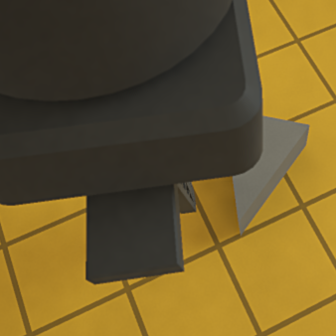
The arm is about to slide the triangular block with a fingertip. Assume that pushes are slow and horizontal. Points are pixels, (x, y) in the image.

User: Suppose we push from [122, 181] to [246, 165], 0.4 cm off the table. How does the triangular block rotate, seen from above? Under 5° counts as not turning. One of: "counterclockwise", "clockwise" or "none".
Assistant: none
